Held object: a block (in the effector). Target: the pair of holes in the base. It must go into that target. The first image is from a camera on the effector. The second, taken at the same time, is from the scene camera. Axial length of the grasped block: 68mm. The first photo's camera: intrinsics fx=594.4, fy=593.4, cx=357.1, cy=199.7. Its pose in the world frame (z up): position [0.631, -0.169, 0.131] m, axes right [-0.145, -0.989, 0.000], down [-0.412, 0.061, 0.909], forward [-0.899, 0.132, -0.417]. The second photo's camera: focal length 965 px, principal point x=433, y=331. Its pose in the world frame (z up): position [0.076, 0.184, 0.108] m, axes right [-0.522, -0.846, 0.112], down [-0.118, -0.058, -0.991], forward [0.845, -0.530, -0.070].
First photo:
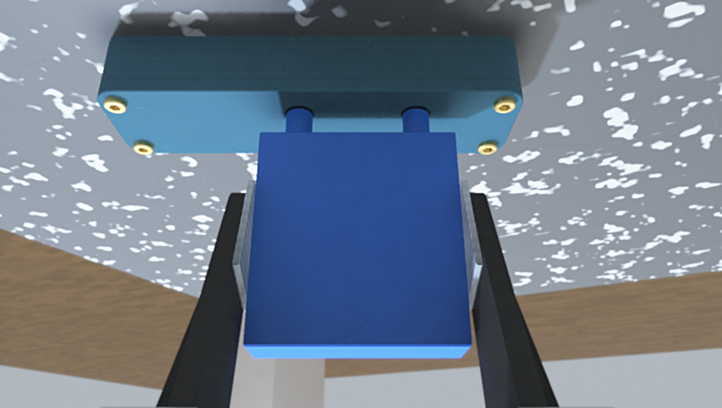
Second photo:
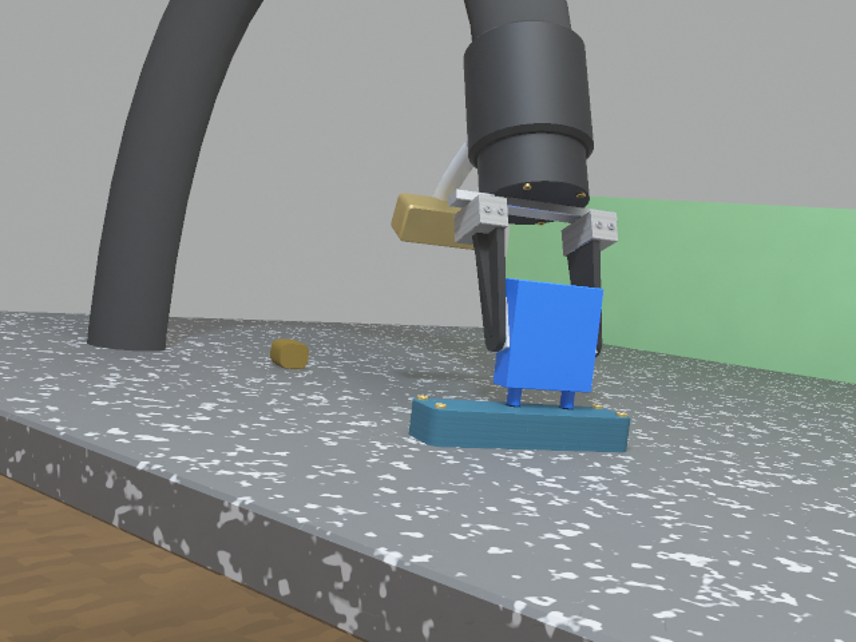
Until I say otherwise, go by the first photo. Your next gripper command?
It's lined up and straight, so slide it straight in.
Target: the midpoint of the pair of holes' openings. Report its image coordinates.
x=357, y=114
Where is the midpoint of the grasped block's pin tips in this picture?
x=357, y=114
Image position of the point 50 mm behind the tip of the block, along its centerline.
x=357, y=281
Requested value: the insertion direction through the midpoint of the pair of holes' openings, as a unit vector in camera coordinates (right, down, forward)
[0.00, -0.91, 0.42]
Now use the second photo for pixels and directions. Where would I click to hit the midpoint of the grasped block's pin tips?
x=539, y=406
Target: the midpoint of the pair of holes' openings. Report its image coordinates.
x=539, y=407
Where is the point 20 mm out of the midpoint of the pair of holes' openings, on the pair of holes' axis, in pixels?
x=544, y=371
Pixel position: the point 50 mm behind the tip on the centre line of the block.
x=550, y=316
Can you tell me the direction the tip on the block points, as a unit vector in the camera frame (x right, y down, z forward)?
[-0.11, 0.99, 0.07]
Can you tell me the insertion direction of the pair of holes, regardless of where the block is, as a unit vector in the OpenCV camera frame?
[-0.11, 0.99, 0.07]
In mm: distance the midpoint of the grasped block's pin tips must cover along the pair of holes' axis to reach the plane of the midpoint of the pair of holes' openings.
0.2 mm
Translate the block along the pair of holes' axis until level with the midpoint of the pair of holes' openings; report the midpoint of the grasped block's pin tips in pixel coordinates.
x=539, y=407
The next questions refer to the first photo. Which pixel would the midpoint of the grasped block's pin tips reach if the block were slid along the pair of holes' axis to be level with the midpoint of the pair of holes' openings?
x=357, y=114
